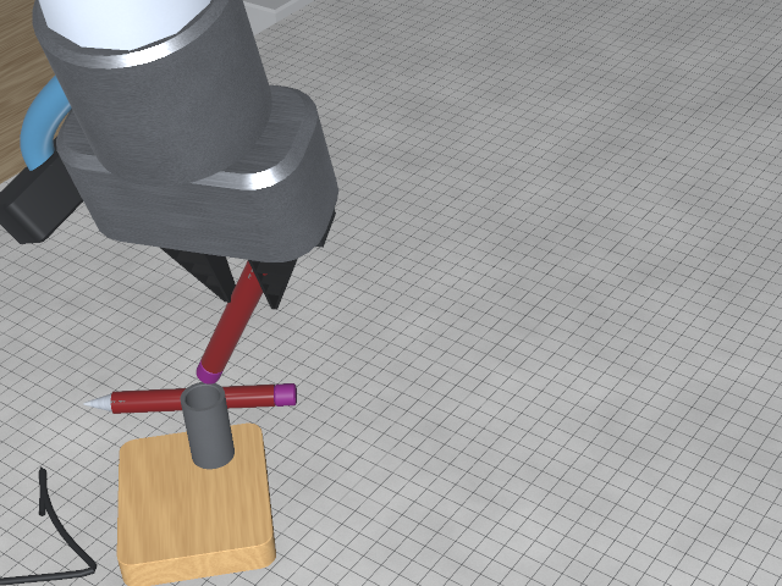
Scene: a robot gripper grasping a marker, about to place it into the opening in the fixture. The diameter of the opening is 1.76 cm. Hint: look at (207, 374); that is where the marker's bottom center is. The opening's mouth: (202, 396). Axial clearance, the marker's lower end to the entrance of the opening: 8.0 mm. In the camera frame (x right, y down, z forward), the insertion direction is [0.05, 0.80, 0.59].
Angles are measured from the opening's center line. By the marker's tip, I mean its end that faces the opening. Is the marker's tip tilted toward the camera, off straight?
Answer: No.

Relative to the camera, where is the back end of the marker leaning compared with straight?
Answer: Toward the camera

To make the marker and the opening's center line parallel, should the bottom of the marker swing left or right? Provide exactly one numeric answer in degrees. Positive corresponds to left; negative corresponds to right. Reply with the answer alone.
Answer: -18

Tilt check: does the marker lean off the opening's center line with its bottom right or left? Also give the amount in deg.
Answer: Left, 18°

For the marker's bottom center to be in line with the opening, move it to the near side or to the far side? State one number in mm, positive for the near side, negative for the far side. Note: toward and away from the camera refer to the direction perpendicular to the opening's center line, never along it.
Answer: 7.0
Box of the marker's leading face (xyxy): [197, 364, 218, 383]
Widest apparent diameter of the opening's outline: 35 px
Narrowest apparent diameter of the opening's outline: 22 px
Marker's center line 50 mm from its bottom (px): (232, 323)
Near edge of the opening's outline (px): (204, 407)
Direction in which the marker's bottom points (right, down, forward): [-0.35, 0.54, 0.77]
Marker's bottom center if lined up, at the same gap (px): (200, 384)
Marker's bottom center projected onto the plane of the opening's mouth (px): (209, 385)
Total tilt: 30°
